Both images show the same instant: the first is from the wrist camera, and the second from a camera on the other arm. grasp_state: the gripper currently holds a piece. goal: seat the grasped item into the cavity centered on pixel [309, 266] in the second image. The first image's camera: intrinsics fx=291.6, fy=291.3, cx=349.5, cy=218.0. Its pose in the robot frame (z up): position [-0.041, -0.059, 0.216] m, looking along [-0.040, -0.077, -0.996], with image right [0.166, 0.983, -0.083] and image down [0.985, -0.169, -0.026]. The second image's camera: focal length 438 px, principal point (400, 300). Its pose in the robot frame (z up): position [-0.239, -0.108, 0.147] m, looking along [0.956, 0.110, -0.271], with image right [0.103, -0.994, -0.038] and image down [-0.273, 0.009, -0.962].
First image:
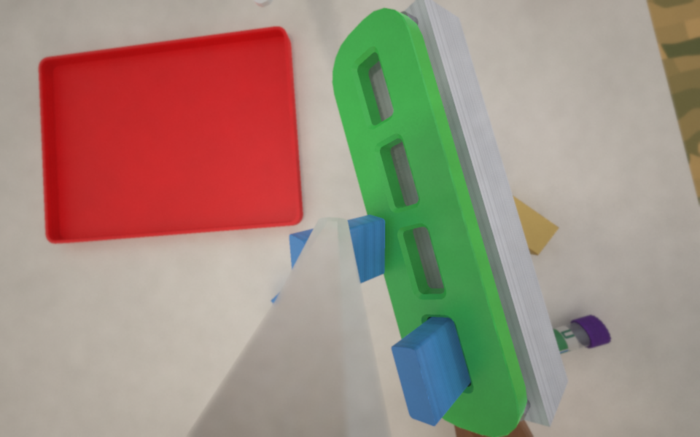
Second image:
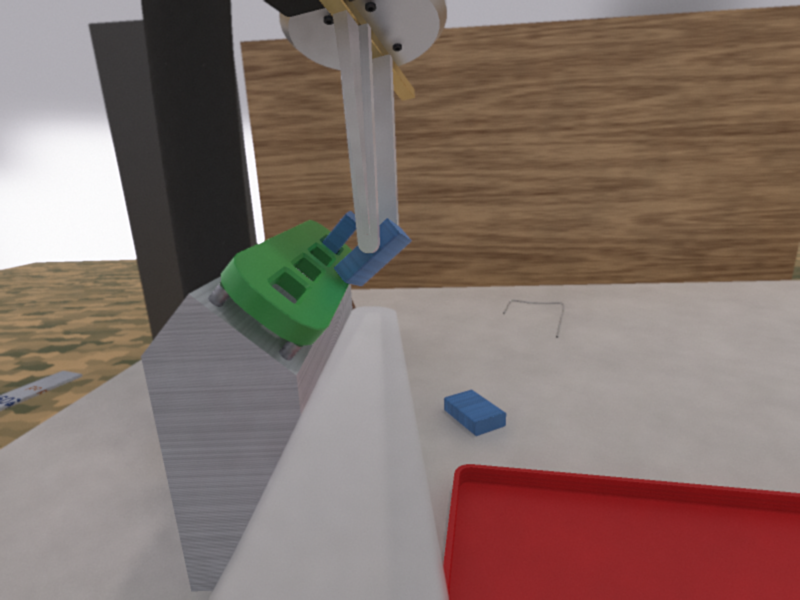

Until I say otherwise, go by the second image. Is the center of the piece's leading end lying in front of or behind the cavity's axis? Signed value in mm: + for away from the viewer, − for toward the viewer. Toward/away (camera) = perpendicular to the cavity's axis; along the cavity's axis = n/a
23.1
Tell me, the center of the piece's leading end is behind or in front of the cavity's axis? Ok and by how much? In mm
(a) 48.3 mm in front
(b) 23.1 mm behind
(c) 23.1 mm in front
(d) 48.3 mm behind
b
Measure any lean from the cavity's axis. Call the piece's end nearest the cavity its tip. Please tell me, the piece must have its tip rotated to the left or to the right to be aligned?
To the right.
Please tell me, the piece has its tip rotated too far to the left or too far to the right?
Too far to the left.
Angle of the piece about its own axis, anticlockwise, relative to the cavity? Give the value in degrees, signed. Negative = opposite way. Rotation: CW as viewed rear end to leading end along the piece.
-24
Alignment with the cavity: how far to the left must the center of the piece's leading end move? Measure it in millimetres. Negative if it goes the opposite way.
16.5
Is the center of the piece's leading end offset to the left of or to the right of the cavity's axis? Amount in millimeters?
16.5 mm right
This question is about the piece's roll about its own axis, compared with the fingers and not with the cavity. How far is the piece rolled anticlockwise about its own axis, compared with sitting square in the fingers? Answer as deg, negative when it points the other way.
-1
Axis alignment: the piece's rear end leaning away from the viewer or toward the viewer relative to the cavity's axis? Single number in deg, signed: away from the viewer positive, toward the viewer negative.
1
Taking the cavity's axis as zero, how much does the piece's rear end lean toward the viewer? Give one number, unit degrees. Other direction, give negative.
-1
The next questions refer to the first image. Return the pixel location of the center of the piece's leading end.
(376, 244)
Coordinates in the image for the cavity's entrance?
(395, 174)
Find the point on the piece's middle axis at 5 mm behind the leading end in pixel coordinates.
(366, 247)
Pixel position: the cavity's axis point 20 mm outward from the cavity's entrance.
(356, 178)
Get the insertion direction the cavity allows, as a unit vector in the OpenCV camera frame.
[0.72, -0.16, 0.68]
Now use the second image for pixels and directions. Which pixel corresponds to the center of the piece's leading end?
(348, 277)
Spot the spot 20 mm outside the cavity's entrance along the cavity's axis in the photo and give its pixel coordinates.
(338, 231)
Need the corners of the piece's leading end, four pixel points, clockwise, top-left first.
(332, 267), (351, 272), (362, 286), (345, 283)
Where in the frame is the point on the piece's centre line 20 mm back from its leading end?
(378, 250)
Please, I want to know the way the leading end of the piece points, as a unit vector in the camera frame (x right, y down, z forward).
[-0.74, 0.65, 0.18]
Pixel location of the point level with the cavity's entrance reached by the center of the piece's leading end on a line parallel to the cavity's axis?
(346, 279)
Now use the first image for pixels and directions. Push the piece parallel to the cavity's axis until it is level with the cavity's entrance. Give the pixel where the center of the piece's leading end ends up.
(379, 243)
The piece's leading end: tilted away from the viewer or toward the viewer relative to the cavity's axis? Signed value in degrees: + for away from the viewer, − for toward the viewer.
-7
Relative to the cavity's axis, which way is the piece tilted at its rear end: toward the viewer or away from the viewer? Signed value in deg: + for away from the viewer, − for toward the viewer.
7
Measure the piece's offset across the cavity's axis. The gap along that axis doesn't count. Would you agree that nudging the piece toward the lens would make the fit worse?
No
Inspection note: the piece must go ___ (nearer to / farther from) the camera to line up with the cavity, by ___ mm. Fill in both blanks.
Nearer to, 15.4 mm
